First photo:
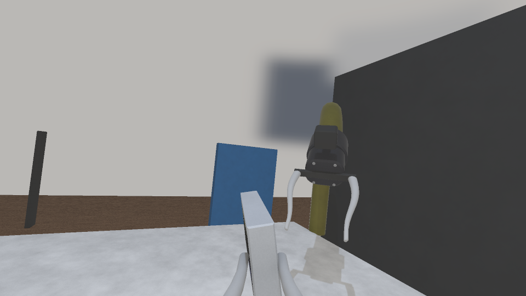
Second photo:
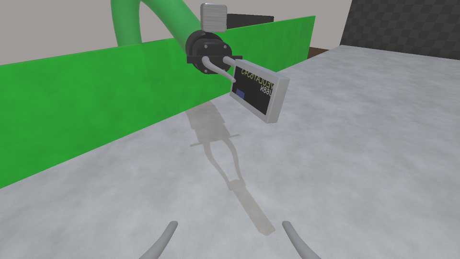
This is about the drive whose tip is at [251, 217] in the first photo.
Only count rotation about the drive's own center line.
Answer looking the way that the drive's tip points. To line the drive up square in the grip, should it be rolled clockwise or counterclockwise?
Clockwise
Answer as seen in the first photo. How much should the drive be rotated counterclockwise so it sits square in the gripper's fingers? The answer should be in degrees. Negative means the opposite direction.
-6.1
